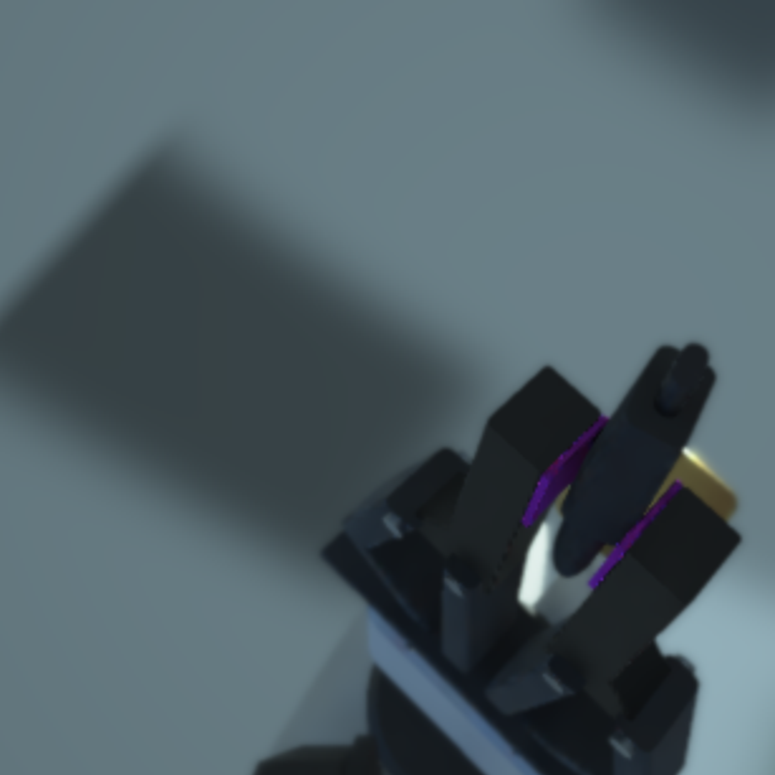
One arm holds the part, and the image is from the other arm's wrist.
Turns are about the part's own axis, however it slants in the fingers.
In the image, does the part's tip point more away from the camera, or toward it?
toward
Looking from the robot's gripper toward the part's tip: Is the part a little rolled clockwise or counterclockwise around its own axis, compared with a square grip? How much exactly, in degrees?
clockwise, 16 degrees
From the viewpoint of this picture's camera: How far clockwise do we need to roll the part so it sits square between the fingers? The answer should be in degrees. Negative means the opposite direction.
16
